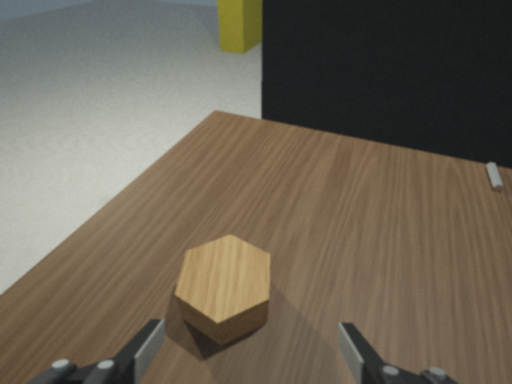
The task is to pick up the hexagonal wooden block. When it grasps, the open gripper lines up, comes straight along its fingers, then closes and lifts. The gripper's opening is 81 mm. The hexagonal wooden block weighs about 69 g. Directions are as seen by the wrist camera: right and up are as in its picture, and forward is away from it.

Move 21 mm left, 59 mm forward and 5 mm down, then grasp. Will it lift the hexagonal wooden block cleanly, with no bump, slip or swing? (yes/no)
no

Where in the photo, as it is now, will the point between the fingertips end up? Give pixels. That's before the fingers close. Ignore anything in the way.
(220, 299)

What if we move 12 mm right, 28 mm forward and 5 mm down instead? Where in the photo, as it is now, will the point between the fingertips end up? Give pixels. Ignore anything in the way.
(273, 319)

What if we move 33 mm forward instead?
(251, 306)

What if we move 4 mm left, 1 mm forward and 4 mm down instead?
(241, 339)

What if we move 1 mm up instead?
(250, 329)

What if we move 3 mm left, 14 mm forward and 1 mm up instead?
(245, 317)

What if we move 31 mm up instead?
(250, 265)
